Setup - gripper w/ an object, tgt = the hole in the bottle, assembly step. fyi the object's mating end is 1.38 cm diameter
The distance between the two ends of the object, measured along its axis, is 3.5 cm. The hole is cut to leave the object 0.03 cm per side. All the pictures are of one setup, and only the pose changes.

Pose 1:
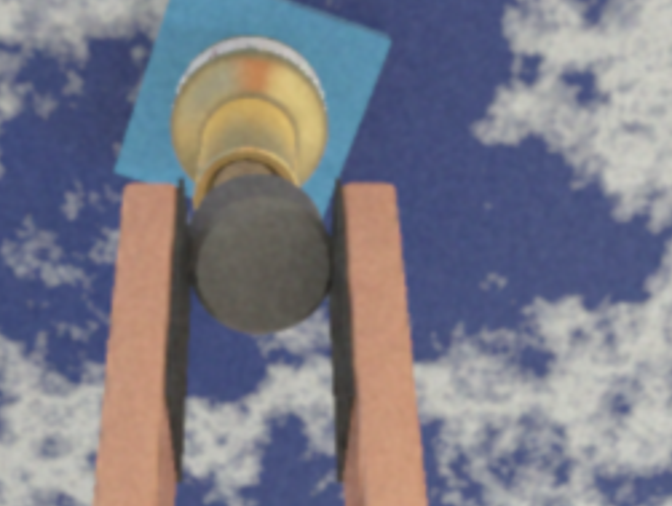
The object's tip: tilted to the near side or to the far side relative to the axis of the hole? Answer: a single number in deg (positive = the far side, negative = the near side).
2

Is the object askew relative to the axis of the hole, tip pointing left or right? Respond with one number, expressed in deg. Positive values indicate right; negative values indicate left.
-5

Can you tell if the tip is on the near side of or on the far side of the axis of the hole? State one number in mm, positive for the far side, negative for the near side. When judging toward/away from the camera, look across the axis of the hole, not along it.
-3.6

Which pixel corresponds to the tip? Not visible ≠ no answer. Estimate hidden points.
[245, 192]

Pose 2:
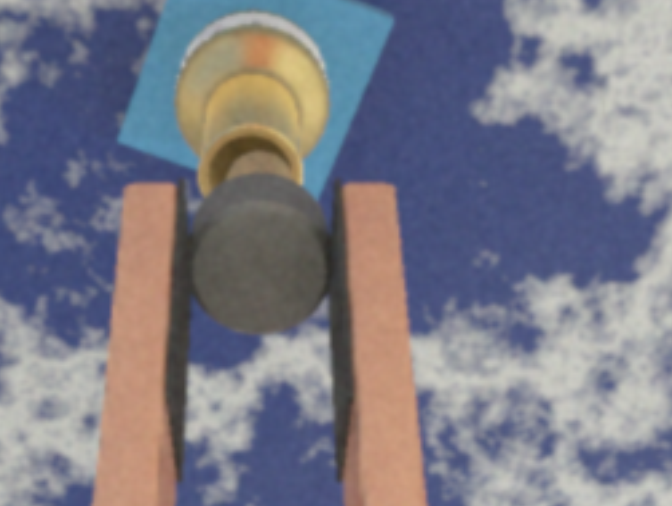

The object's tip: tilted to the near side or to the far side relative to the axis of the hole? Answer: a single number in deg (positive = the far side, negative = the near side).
0

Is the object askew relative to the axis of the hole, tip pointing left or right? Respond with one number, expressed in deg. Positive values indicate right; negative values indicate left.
0

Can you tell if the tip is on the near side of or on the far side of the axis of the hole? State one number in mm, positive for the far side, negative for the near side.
-3.2

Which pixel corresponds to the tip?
[259, 182]

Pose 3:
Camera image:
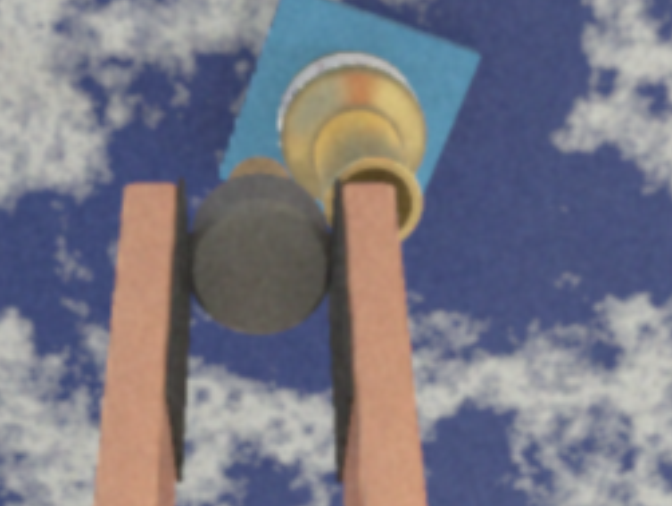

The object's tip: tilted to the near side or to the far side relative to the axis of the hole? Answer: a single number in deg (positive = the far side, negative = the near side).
0

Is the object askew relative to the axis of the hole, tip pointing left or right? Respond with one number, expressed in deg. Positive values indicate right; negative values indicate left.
0

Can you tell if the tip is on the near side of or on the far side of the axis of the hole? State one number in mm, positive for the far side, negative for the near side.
-14.5

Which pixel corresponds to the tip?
[259, 188]
